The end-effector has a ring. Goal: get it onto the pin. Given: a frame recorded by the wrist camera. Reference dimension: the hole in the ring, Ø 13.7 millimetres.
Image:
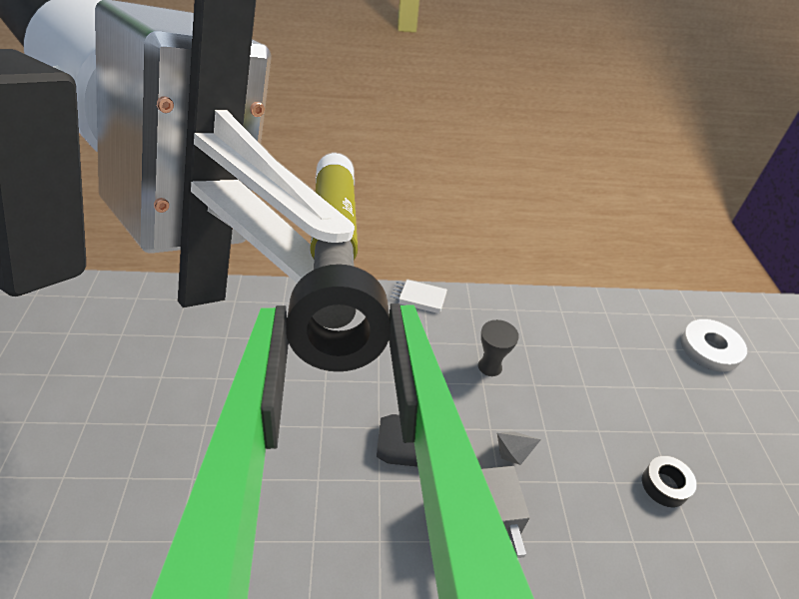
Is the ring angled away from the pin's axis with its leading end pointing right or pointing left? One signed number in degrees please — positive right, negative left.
1

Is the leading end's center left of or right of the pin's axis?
right

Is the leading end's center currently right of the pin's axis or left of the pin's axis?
right

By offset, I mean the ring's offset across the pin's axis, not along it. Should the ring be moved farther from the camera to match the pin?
Yes

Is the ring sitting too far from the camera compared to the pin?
No

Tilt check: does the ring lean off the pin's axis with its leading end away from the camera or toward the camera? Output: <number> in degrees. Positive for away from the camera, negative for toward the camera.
0

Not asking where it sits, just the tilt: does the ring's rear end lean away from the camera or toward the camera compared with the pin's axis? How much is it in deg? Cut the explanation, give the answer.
0°
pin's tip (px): [333, 310]
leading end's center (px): [339, 306]
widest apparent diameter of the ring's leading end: 98 px
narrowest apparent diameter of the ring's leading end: 82 px
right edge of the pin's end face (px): [356, 310]
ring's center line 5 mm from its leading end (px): [338, 318]
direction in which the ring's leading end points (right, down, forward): [-0.08, -0.53, 0.84]
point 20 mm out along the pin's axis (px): [332, 363]

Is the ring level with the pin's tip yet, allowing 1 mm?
yes
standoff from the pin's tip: 0.3 mm
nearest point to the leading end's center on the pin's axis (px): [333, 310]
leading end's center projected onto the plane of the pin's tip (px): [339, 305]
